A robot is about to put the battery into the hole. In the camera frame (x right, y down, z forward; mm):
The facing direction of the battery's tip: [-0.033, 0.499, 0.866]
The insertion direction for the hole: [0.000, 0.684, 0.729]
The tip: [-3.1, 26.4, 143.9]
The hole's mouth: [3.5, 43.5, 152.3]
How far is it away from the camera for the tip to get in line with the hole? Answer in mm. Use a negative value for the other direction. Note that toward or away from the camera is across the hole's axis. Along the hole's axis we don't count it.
-6.8
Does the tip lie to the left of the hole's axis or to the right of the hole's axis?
Left
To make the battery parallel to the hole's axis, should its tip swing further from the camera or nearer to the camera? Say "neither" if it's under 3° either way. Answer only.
Nearer
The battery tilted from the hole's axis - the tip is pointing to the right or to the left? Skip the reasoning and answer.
Left
